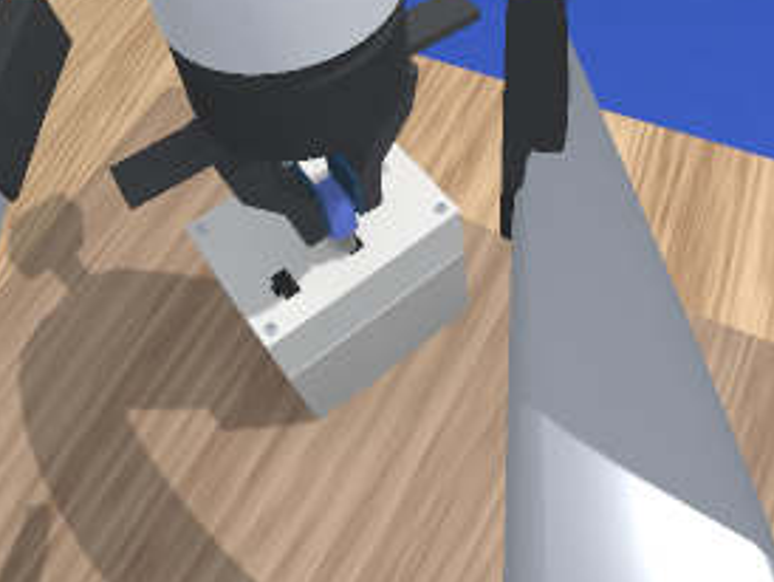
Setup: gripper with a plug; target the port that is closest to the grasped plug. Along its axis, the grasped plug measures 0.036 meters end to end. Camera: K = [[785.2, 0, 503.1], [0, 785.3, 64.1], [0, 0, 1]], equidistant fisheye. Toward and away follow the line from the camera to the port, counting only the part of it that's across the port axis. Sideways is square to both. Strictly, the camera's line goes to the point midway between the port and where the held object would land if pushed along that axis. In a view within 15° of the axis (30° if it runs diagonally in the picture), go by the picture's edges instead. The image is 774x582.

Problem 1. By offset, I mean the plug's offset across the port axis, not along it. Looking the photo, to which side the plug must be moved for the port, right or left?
Right
